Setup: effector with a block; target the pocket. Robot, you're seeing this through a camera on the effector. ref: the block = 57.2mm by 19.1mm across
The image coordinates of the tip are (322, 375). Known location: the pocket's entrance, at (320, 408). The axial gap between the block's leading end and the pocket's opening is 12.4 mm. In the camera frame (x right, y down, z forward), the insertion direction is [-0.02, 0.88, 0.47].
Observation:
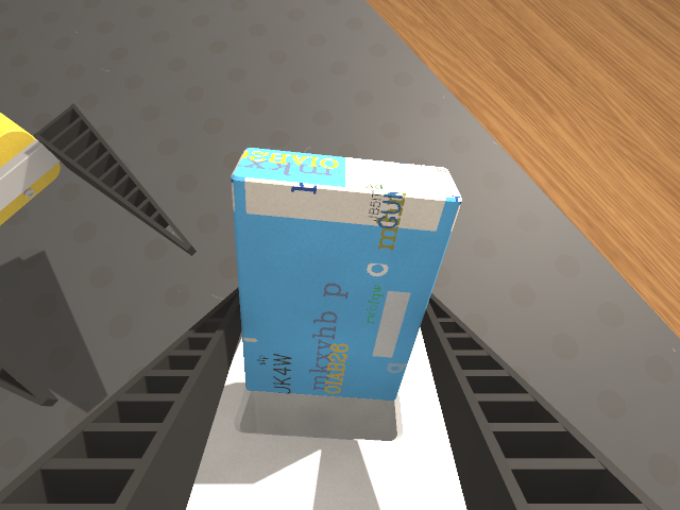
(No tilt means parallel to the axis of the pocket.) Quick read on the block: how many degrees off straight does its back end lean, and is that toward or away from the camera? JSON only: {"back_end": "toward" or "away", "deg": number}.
{"back_end": "toward", "deg": 10}

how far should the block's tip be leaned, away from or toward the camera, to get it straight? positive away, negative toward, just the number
-10°
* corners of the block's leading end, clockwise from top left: (255, 352), (390, 362), (394, 400), (247, 390)
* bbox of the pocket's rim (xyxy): [237, 383, 398, 438]
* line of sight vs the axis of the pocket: 41 deg

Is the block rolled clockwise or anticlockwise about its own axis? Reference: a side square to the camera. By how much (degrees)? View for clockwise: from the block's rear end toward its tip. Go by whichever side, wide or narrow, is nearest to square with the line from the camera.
4 deg anticlockwise
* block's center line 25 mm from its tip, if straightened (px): (322, 324)
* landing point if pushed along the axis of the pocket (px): (322, 397)

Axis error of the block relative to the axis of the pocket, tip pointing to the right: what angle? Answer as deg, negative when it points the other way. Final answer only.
-4
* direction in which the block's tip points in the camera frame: [-0.10, 0.79, 0.60]
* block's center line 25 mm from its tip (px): (328, 332)

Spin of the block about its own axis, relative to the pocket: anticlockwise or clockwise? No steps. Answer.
anticlockwise

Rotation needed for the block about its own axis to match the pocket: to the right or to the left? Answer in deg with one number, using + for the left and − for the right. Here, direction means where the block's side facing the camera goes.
3

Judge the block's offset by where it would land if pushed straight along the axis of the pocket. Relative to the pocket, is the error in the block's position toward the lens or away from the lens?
Away from the lens

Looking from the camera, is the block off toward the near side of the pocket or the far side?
Far side
